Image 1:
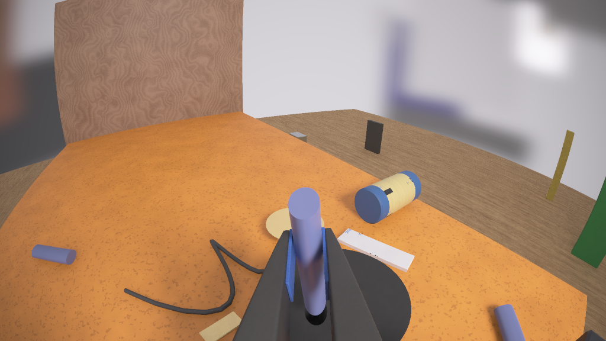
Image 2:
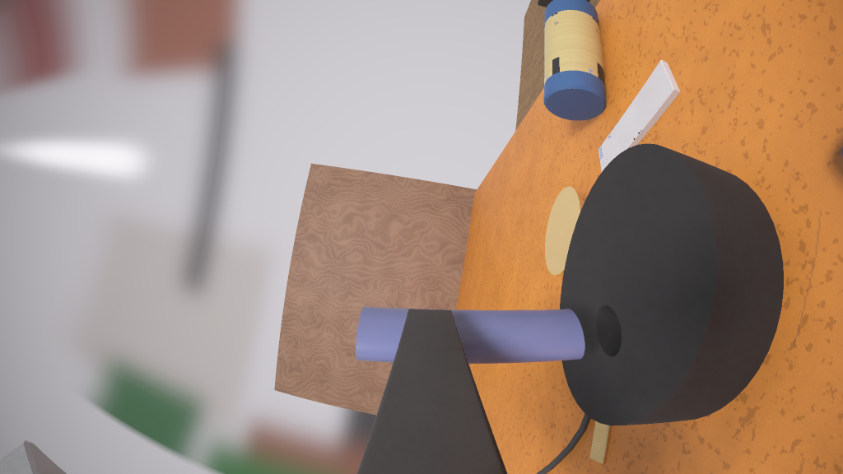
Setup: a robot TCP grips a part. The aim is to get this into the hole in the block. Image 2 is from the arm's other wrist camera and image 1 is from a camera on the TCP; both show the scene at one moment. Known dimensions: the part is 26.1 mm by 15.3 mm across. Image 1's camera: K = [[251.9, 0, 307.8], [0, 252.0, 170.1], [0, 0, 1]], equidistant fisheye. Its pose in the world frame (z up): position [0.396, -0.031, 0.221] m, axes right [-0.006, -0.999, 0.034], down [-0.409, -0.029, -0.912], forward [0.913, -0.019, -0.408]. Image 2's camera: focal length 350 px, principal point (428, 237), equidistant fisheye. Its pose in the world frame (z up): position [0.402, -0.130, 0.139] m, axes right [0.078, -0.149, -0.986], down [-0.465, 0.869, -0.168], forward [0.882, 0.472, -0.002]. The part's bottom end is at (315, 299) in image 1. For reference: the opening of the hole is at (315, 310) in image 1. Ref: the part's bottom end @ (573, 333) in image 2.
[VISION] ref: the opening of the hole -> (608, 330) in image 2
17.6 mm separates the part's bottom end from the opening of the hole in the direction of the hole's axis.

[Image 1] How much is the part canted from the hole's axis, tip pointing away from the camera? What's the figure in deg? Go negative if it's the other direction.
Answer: 5

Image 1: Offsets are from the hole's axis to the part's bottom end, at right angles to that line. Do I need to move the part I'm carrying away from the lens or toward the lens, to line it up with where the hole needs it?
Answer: I need to move it away from the lens.

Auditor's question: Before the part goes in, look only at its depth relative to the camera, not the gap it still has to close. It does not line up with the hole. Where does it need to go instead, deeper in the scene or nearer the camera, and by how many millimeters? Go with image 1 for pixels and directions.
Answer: Deeper in the scene, 2.8 mm

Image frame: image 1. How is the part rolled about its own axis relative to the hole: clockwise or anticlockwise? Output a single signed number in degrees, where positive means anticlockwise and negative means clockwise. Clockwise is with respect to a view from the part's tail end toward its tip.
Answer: 0

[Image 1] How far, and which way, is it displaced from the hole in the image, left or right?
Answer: 1.3 mm left

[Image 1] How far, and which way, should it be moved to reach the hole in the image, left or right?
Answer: 1.3 mm right

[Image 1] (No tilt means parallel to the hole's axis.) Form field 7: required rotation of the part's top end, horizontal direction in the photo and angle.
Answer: Right, 6°
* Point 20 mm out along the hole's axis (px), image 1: (317, 294)
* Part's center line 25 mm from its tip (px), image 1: (312, 279)
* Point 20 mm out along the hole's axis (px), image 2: (568, 325)
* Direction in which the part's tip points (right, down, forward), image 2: [1.00, 0.03, 0.02]
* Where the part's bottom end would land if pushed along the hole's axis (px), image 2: (608, 336)
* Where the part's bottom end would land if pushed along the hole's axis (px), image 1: (313, 313)
